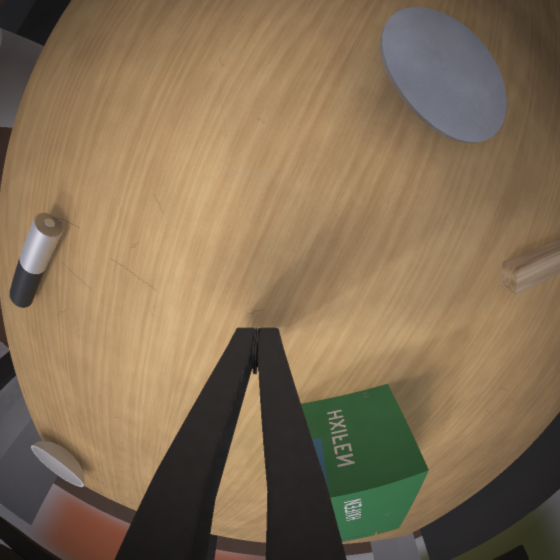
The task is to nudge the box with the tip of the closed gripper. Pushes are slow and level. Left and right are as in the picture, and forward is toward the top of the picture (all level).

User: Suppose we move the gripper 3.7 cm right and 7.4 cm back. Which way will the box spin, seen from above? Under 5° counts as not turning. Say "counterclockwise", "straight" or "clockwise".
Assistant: straight

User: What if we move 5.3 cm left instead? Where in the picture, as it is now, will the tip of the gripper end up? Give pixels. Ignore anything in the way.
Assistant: (159, 333)
